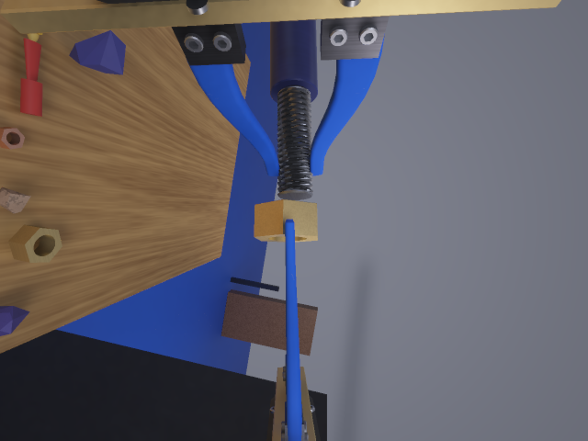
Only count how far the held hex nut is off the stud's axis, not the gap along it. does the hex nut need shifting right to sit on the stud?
yes
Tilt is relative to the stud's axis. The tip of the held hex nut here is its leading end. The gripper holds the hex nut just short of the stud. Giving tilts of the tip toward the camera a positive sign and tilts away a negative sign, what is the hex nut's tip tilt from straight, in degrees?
-1.6°
